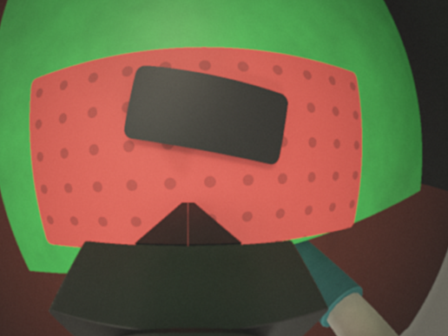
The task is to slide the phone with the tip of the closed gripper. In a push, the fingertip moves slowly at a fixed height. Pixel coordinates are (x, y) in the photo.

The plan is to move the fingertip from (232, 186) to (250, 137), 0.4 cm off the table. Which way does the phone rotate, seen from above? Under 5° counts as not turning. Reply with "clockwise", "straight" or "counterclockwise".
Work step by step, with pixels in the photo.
In the photo, it goes mostly up.
The center of mass is at (209, 112).
The push's line passes right of the center of mass.
Pushing up, right of the center of mass, turns it counterclockwise.
Answer: counterclockwise
